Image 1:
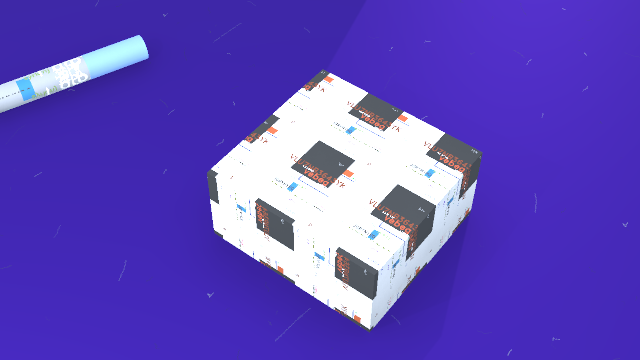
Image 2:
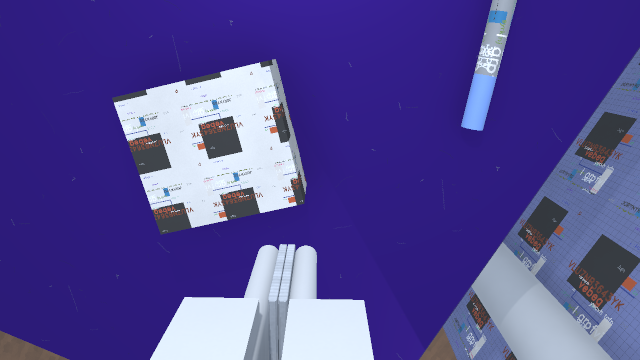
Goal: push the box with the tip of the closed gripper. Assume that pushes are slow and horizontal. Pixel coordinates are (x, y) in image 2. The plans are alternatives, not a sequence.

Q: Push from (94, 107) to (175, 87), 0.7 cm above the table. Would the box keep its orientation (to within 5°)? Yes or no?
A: No

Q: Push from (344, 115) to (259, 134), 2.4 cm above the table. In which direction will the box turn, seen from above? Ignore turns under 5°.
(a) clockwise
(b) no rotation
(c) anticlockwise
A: b
